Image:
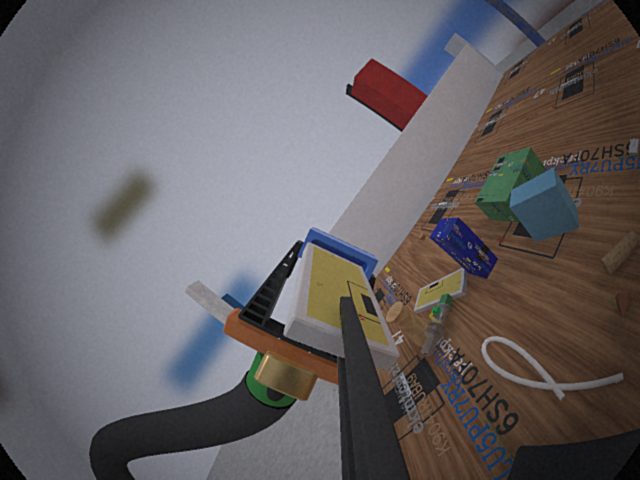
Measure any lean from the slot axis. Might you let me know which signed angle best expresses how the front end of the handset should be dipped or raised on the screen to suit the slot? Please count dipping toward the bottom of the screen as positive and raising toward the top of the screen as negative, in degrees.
+8°

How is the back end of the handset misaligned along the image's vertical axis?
Tilted down

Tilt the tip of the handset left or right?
Right

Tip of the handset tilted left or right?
Left

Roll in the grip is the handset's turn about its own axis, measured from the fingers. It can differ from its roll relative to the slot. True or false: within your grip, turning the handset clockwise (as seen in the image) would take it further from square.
True

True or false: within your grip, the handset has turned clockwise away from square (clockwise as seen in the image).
True

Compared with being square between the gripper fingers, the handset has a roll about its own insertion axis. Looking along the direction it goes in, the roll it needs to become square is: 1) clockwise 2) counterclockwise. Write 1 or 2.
2

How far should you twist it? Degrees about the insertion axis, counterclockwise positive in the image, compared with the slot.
+2

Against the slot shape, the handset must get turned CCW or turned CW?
CCW

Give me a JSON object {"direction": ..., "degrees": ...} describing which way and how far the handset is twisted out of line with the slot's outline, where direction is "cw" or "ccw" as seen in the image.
{"direction": "cw", "degrees": 2}

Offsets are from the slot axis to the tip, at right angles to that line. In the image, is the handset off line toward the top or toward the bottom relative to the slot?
Toward the top

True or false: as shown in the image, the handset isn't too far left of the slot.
False

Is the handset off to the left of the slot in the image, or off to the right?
It's off to the left.

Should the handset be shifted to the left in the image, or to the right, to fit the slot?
It should be shifted to the right.
